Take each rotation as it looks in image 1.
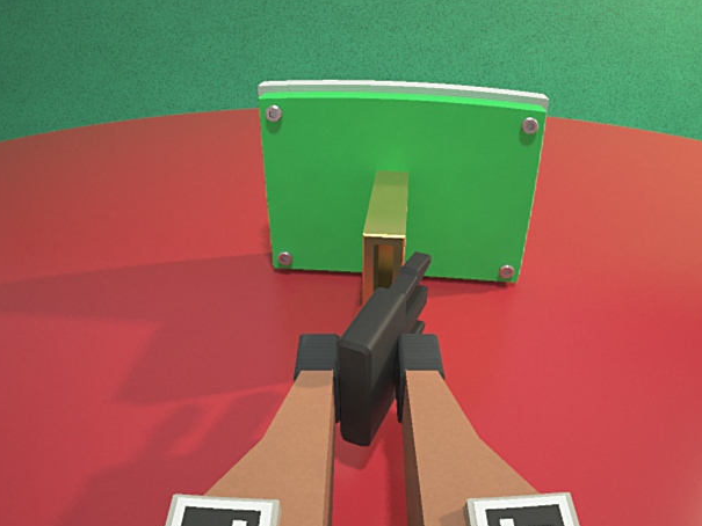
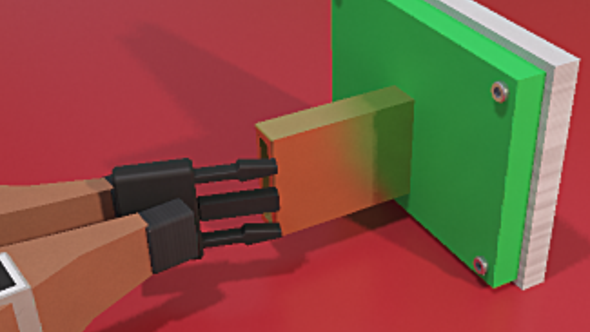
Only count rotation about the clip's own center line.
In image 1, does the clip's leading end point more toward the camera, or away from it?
Away
